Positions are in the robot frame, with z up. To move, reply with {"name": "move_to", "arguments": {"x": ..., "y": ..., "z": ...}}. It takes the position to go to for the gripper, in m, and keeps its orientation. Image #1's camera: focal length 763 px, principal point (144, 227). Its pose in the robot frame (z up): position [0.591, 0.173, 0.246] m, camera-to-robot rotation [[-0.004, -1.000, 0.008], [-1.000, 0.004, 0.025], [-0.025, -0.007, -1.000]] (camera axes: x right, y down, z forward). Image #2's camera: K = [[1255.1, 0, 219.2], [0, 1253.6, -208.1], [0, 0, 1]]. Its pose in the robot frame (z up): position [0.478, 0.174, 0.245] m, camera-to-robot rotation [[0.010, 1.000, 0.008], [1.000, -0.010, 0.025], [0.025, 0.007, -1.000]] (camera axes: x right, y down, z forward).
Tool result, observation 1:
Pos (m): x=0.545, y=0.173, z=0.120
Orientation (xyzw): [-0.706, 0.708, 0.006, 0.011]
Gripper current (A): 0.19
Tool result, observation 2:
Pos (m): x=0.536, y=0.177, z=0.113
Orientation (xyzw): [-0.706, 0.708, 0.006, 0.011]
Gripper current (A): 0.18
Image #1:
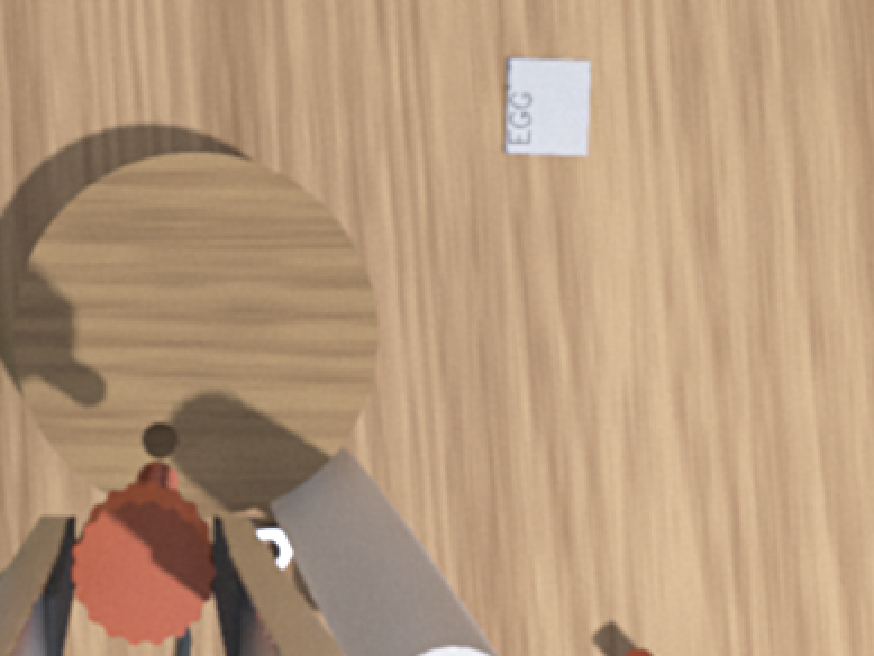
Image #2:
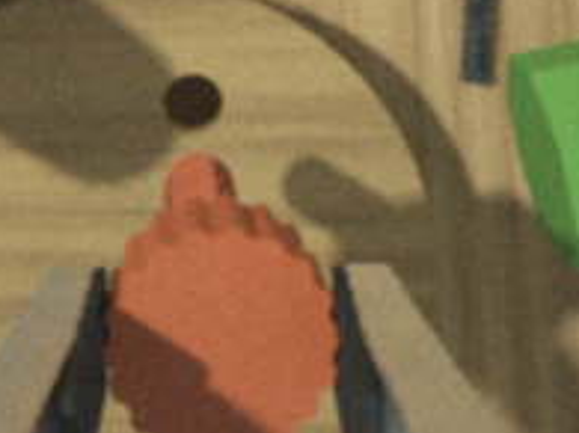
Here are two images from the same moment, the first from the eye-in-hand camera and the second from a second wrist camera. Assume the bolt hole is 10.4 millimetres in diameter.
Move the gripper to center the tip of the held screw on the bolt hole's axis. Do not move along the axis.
{"name": "move_to", "arguments": {"x": 0.535, "y": 0.176, "z": 0.113}}
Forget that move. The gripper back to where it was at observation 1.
{"name": "move_to", "arguments": {"x": 0.545, "y": 0.173, "z": 0.120}}
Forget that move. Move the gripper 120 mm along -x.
{"name": "move_to", "arguments": {"x": 0.416, "y": 0.177, "z": 0.113}}
